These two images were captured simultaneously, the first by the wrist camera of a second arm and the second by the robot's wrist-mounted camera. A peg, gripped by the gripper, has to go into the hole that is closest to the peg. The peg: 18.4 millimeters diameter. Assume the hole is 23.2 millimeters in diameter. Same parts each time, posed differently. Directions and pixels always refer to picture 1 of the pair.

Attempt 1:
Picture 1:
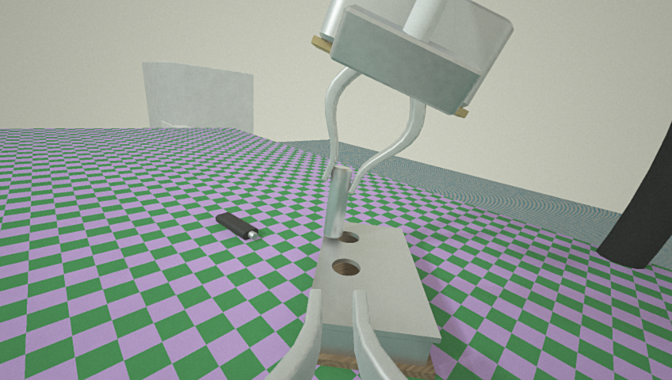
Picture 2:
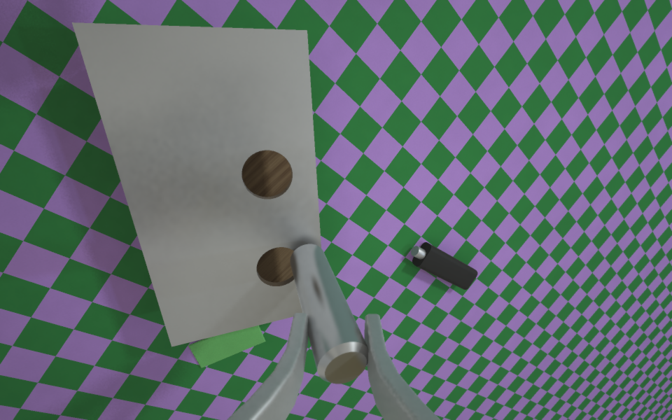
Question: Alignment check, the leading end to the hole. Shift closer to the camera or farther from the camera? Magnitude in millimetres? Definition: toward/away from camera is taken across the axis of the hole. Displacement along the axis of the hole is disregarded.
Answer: farther, 4.0 mm
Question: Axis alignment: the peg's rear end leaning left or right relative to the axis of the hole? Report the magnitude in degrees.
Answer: right, 1.7°
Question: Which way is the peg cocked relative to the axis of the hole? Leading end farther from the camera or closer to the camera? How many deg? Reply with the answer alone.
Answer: closer, 4.8°
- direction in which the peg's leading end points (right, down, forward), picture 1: [-0.14, 0.96, 0.25]

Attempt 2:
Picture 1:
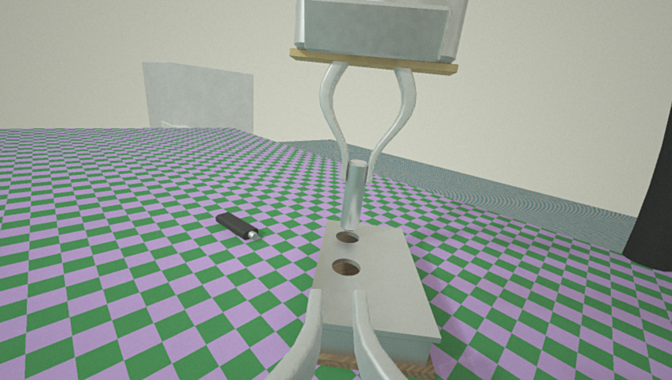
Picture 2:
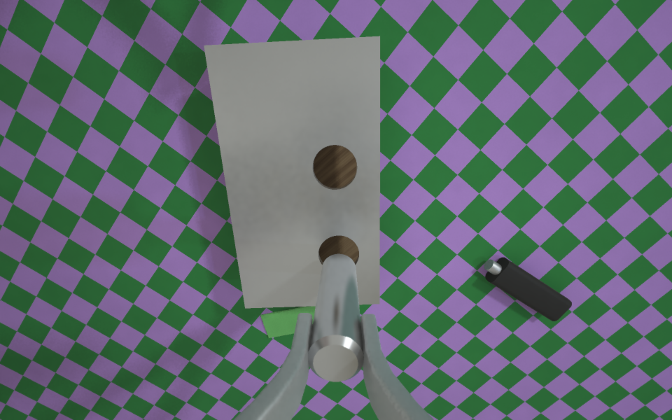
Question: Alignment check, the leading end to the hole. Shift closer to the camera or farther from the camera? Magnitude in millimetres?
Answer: closer, 4.0 mm
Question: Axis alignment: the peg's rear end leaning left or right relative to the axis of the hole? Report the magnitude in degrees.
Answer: right, 0.9°
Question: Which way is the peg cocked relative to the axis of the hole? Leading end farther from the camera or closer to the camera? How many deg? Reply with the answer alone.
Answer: farther, 1.4°
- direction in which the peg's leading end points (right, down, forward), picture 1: [-0.12, 0.93, 0.36]

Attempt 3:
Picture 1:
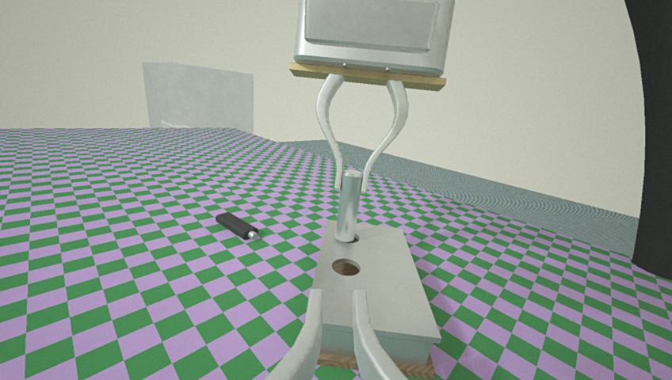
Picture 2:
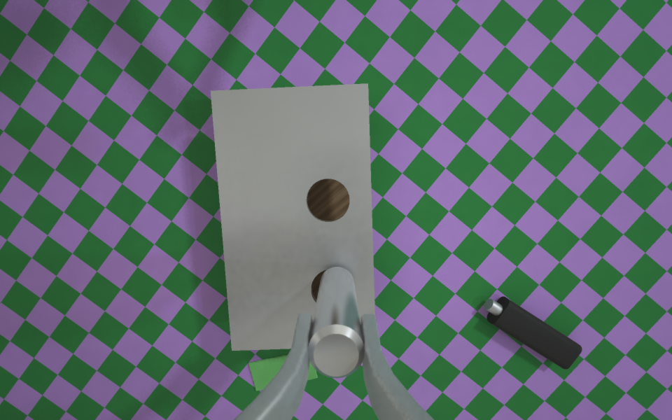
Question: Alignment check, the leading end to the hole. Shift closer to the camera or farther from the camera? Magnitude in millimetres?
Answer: farther, 4.4 mm
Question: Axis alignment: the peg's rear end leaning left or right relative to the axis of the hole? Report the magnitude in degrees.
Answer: 0.0°
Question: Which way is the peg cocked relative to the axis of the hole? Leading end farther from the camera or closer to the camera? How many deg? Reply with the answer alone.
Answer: 0.0°
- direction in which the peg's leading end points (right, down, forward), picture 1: [-0.10, 0.94, 0.33]

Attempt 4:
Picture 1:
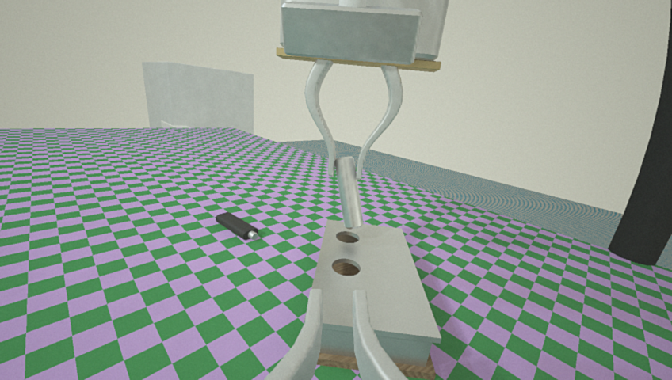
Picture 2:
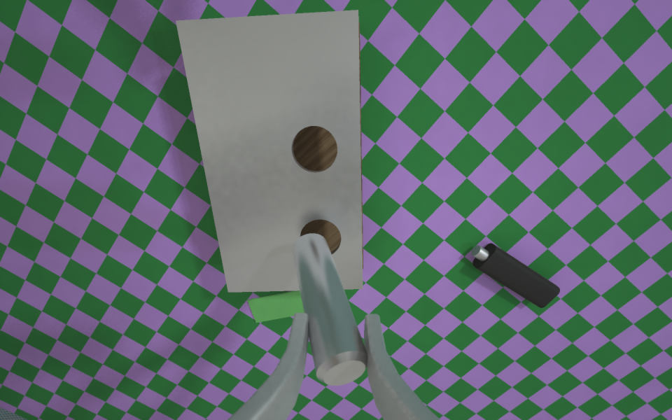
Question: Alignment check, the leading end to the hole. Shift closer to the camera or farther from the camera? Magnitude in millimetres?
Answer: farther, 1.9 mm
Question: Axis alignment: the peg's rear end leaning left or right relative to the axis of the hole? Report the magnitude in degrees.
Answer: left, 15.9°
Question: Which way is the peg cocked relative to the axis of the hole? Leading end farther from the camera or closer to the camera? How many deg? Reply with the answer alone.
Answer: closer, 14.8°
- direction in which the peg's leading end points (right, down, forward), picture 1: [0.15, 0.99, 0.06]

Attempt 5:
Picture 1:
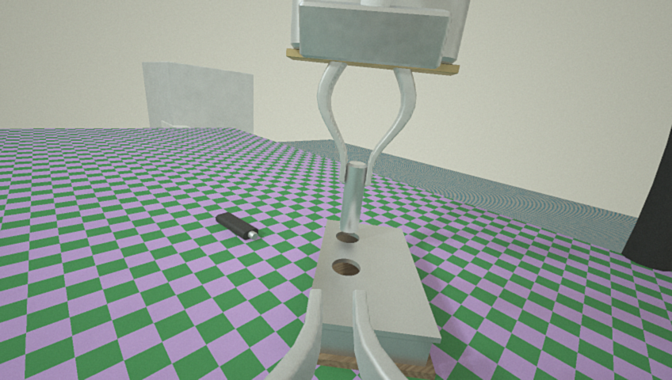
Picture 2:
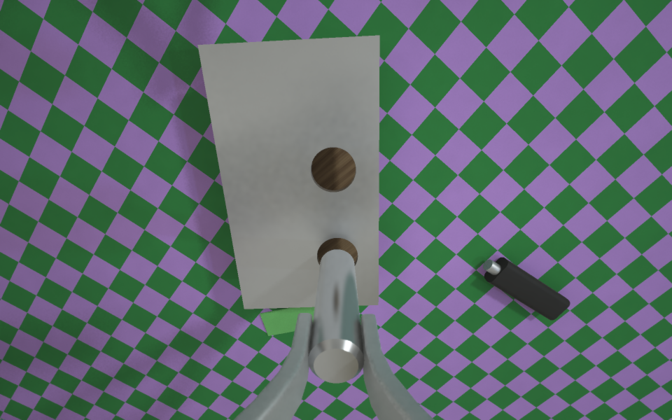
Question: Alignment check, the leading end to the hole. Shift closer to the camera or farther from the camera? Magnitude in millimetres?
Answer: 0.0 mm
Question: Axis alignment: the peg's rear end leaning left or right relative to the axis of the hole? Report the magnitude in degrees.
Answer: 0.0°
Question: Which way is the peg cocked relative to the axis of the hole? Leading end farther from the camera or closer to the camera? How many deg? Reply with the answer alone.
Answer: 0.0°
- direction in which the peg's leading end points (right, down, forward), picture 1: [-0.10, 0.94, 0.33]
